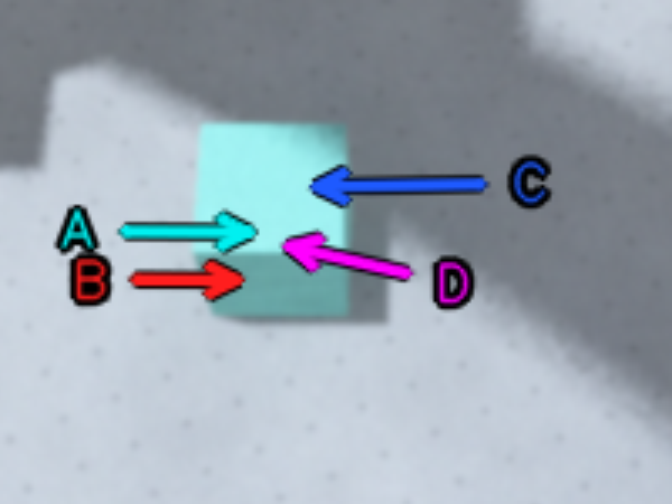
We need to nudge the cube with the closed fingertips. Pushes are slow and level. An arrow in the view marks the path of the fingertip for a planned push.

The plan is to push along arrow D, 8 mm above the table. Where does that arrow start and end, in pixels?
From (406, 273) to (290, 246)

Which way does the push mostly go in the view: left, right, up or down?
left

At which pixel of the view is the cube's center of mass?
(276, 222)

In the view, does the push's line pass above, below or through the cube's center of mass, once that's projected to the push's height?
Through it

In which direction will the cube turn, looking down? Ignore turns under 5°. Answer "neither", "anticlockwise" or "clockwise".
neither
